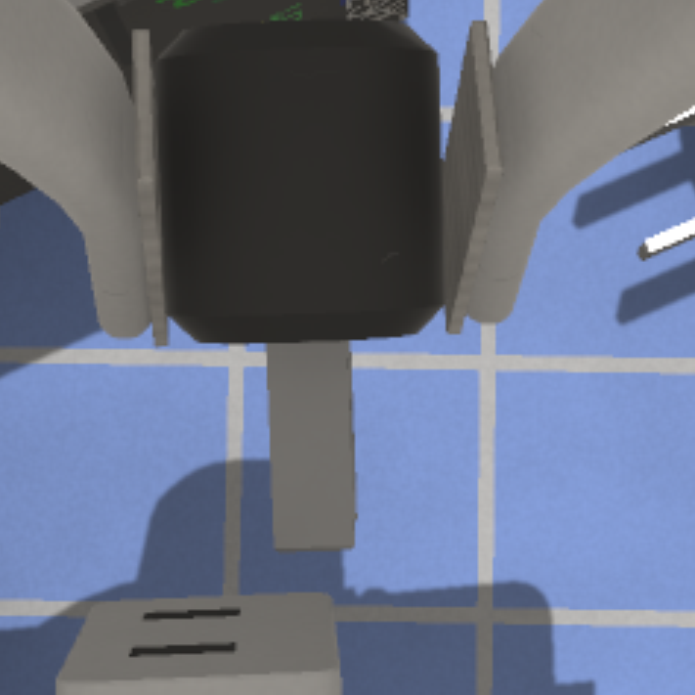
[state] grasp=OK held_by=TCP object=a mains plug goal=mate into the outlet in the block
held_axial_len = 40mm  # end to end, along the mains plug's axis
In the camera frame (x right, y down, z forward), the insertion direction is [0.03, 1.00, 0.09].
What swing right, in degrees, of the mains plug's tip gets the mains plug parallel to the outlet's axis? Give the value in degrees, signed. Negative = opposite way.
0.0
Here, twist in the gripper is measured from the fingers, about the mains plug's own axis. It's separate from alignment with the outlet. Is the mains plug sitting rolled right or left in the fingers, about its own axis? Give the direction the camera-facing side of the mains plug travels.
left
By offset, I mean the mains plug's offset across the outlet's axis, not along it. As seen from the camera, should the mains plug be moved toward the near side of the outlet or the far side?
near
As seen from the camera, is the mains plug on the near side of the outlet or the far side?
far
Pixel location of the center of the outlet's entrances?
(187, 631)
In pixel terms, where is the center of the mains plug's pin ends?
(317, 536)
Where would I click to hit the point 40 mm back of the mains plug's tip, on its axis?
(298, 42)
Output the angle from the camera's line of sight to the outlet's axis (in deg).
77.8°
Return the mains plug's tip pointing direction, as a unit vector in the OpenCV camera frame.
[0.03, 1.00, 0.09]
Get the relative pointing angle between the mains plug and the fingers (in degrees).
62.6°
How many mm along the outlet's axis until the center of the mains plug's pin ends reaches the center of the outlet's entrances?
6 mm
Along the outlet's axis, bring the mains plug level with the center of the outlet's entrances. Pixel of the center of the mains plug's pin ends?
(320, 605)
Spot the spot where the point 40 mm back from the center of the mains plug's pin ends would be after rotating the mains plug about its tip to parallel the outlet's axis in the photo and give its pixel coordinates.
(298, 42)
